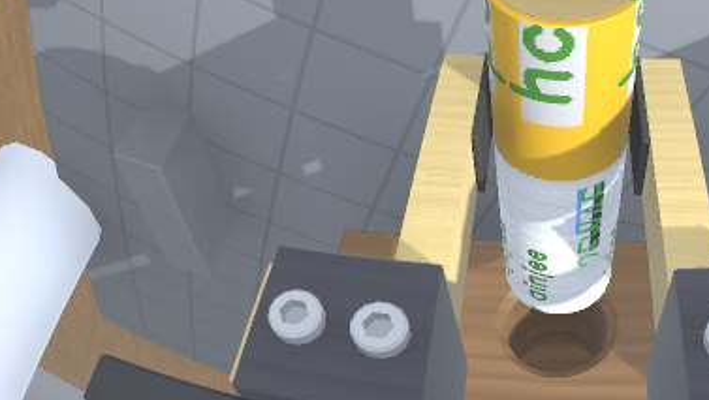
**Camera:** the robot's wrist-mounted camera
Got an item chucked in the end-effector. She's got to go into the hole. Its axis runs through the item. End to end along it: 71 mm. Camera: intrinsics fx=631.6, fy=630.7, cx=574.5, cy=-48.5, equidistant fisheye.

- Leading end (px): (558, 270)
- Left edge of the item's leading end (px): (506, 270)
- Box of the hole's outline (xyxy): [504, 281, 608, 368]
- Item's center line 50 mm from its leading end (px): (561, 92)
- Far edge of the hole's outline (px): (555, 281)
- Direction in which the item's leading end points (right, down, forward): [-0.03, 0.87, 0.49]
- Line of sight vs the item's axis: 31.8°
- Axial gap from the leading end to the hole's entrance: 13.5 mm
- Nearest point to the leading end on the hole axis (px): (555, 294)
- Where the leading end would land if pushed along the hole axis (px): (558, 301)
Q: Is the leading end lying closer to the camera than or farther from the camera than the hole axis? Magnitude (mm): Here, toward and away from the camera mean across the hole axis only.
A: Farther, 5.7 mm
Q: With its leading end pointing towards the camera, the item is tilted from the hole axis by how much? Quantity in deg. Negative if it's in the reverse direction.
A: 0.3
